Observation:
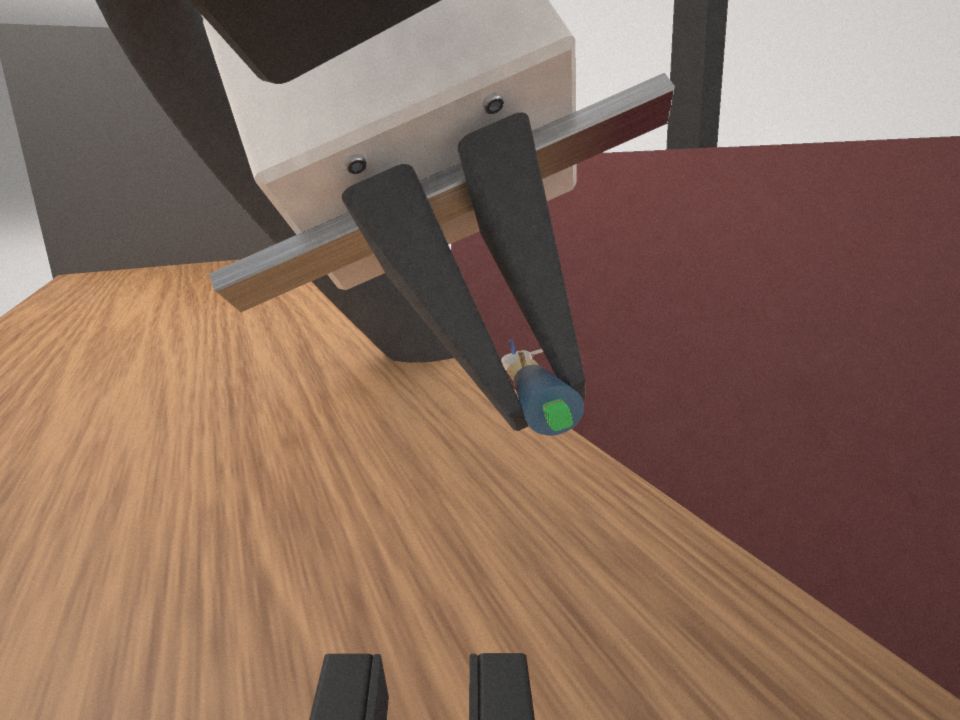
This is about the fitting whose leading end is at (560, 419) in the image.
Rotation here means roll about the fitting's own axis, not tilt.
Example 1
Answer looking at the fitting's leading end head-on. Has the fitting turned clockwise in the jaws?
Yes
